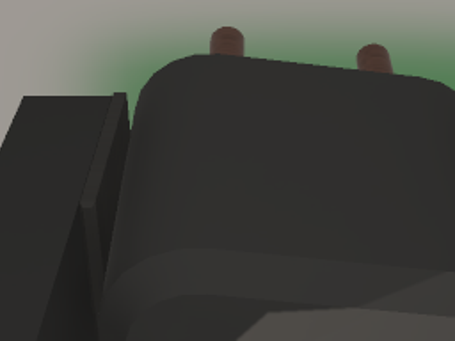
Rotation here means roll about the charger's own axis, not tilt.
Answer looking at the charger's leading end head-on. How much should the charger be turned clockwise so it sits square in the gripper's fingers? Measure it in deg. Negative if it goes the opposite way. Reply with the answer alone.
10
